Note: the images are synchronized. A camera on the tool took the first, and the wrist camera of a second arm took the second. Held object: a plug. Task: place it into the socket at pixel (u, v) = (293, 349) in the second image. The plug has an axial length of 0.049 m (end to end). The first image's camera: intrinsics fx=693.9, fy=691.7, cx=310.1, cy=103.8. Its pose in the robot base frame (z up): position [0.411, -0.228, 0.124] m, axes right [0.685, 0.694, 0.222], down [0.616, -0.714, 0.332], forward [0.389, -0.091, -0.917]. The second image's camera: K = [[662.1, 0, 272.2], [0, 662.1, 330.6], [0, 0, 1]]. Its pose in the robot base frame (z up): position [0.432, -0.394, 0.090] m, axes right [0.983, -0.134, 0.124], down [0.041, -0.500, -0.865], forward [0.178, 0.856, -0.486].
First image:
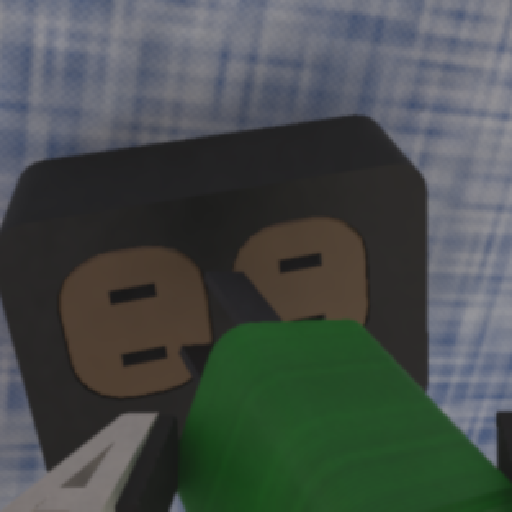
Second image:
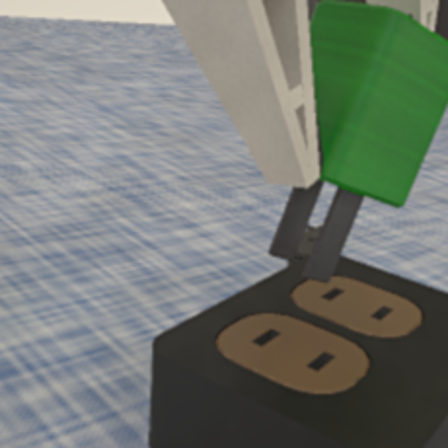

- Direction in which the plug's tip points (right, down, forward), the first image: [-0.51, -0.36, 0.78]
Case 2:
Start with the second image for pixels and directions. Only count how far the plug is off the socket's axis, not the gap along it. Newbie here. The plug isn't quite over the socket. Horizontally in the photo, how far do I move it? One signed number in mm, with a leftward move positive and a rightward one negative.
-1.8 mm
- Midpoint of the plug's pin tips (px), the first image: (210, 310)
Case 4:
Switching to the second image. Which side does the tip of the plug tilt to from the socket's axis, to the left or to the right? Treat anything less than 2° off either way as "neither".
Left
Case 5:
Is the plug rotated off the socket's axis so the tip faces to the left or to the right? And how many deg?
Left, 12.7°
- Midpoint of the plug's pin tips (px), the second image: (297, 268)
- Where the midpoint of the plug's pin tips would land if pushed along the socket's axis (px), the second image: (290, 314)
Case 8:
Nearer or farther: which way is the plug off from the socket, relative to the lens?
Farther
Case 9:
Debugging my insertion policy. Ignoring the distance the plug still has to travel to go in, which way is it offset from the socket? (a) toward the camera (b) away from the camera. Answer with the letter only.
b
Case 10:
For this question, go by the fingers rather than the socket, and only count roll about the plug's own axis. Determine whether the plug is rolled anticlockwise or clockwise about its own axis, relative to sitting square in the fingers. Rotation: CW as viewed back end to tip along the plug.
Clockwise
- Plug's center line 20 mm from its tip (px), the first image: (272, 402)
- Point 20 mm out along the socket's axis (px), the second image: (308, 255)
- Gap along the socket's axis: 10.8 mm
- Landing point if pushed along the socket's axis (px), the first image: (204, 271)
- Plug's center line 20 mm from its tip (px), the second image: (334, 176)
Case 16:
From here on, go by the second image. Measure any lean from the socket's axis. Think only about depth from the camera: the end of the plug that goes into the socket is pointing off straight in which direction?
Toward the camera
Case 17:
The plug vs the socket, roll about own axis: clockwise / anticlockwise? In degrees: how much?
Clockwise, 24.7°
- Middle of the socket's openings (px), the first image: (138, 325)
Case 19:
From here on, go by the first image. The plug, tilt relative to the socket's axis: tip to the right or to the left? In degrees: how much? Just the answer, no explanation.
Left, 18.2°
